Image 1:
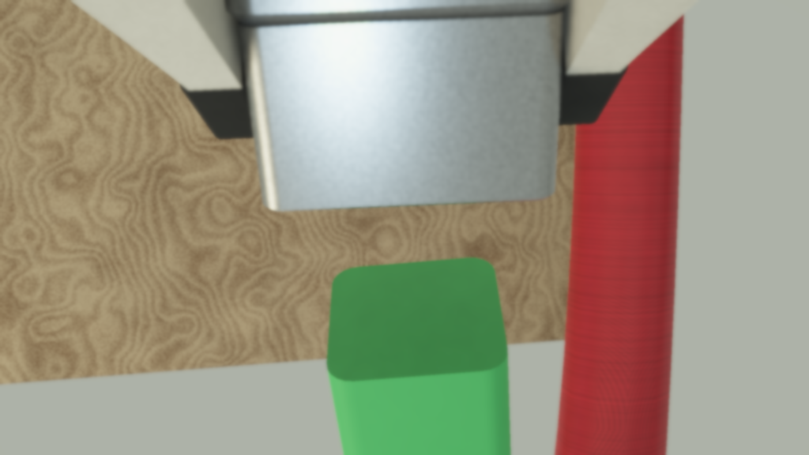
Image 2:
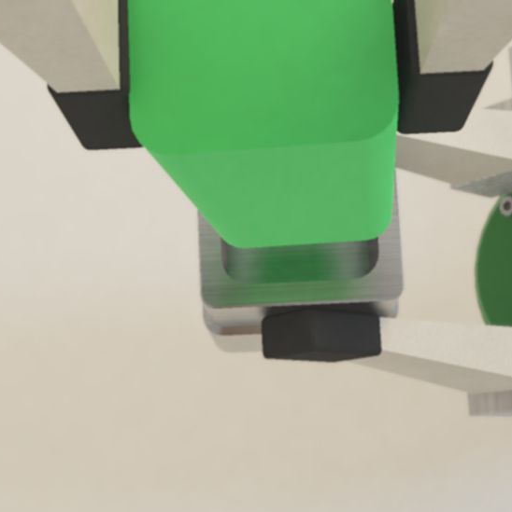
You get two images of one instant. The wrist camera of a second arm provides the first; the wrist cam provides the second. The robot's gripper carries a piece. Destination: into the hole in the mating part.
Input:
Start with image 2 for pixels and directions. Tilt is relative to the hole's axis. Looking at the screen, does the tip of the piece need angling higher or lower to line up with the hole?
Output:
Lower

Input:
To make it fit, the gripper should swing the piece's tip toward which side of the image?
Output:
Left

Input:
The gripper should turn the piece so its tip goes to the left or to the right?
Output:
So the tip goes to the left.

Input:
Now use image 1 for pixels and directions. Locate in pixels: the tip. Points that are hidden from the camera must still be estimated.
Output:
[414, 314]

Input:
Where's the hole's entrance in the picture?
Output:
[406, 143]

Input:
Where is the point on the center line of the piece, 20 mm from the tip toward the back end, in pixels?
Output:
[424, 405]

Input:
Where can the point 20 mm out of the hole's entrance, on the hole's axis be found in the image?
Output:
[411, 265]

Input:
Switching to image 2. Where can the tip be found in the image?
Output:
[300, 158]

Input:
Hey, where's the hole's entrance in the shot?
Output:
[297, 205]

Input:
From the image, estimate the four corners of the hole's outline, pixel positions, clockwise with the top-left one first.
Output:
[216, 134], [370, 126], [380, 277], [222, 285]

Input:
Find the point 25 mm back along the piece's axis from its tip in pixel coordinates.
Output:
[286, 111]

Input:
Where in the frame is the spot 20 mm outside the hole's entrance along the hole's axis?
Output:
[298, 173]

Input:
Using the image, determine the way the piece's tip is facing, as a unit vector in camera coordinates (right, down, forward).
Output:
[0.11, 0.14, 0.98]

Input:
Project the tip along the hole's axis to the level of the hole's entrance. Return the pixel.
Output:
[298, 206]

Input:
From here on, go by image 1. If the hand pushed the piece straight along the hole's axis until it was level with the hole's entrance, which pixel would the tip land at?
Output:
[408, 144]
